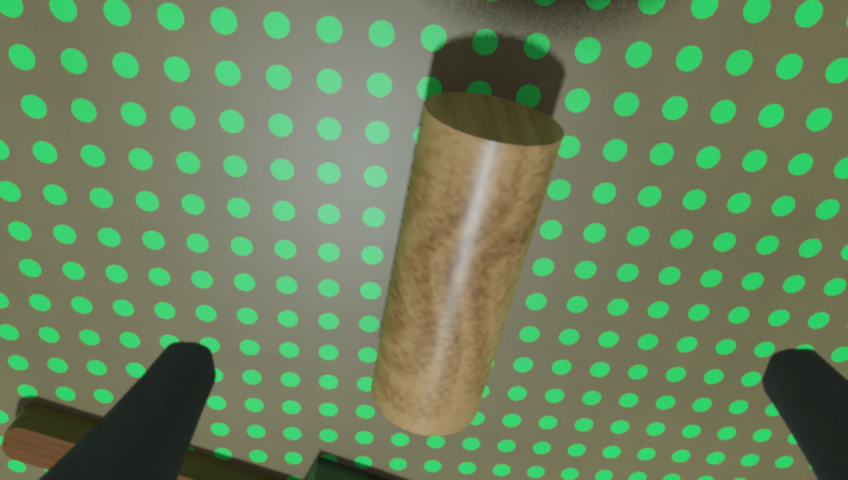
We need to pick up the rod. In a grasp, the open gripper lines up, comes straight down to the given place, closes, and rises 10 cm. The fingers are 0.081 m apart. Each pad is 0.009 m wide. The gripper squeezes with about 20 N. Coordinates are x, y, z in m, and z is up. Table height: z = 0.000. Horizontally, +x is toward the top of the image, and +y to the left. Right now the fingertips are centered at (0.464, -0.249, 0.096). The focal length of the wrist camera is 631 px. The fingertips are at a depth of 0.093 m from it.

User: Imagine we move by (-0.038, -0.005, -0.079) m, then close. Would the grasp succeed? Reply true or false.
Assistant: true

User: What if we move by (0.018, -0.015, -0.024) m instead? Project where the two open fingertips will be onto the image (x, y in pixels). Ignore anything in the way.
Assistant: (332, 181) and (820, 186)

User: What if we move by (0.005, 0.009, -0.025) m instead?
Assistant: (201, 245) and (659, 250)
